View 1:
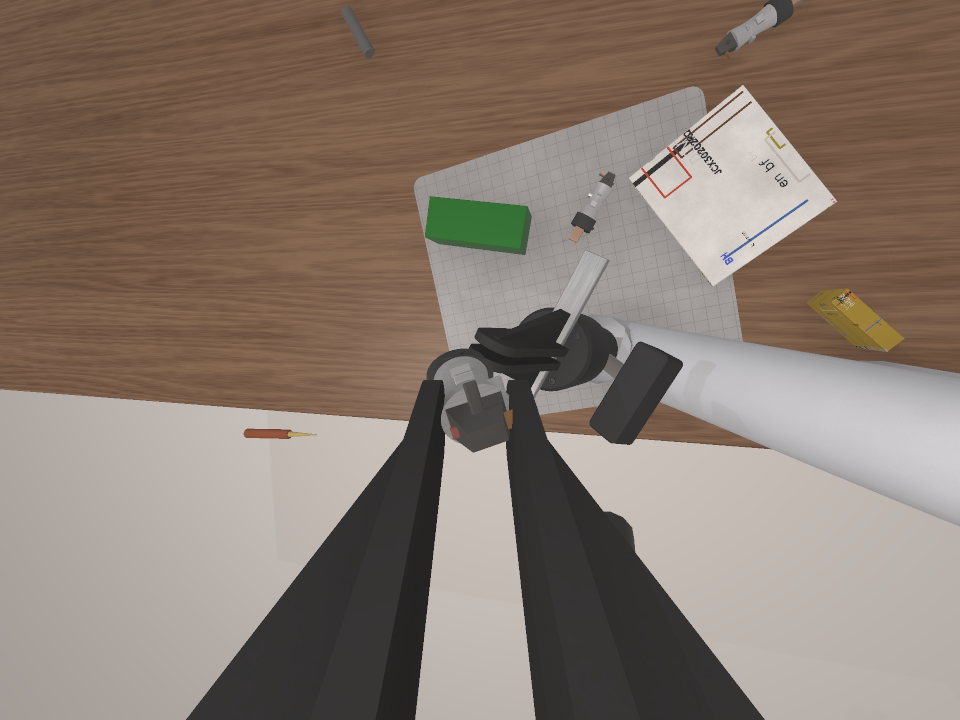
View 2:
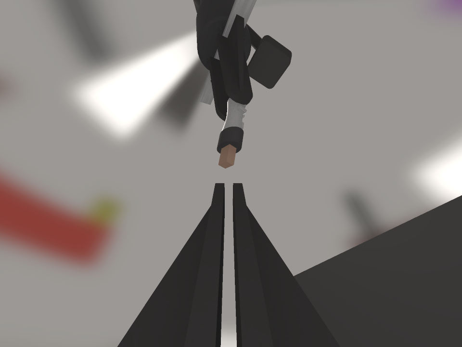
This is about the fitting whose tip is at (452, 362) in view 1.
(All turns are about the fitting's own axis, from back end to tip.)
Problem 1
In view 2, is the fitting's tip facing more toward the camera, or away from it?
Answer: toward
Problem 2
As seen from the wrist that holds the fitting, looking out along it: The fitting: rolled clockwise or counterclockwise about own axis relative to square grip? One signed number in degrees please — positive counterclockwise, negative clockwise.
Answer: 17
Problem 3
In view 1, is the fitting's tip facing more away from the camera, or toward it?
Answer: away
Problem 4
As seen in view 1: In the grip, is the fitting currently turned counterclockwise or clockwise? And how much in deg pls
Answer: counterclockwise, 17°
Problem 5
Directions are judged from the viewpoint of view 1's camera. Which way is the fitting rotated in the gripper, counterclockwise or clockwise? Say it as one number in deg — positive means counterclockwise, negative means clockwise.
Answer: 17
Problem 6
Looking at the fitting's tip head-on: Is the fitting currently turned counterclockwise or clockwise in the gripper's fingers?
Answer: clockwise
